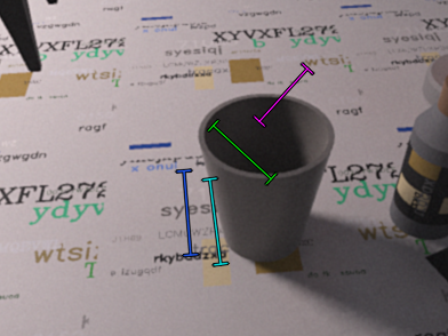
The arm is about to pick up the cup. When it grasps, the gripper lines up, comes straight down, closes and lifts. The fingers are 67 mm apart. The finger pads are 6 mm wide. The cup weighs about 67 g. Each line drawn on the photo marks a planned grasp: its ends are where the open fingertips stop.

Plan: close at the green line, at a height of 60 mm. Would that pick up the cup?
Yes
